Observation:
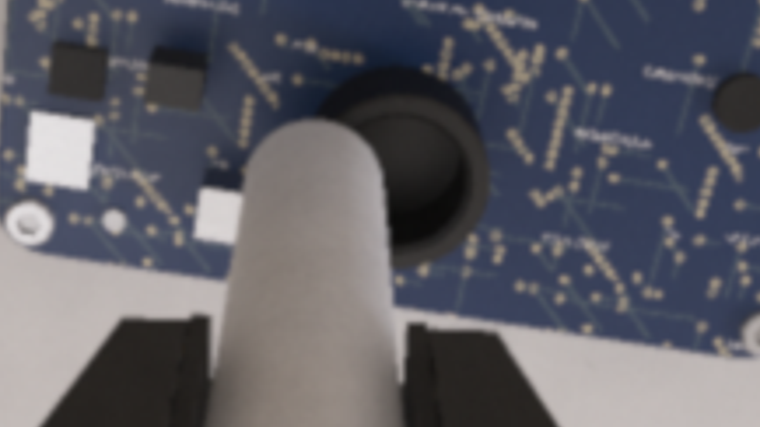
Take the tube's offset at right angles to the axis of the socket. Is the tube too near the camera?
Yes

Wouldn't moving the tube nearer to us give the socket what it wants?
No

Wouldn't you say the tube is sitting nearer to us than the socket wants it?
Yes

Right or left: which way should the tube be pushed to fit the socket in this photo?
It should be pushed to the right.

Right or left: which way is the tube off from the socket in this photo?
It's off to the left.

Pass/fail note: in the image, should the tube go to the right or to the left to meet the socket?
To the right
